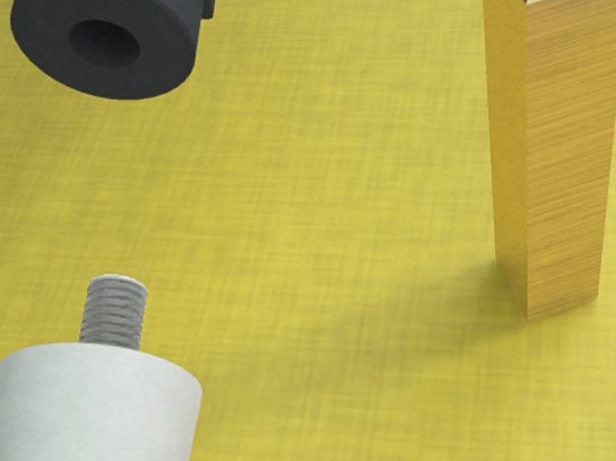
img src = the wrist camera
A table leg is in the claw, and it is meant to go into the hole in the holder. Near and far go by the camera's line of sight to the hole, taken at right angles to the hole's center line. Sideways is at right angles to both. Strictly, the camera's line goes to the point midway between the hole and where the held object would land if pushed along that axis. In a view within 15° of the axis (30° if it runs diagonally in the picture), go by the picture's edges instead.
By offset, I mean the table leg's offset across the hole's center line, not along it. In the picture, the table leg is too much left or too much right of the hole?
Too much right
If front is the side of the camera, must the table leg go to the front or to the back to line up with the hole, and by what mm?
To the front, 22.1 mm.
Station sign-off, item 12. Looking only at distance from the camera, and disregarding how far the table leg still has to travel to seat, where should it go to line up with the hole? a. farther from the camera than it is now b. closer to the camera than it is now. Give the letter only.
b
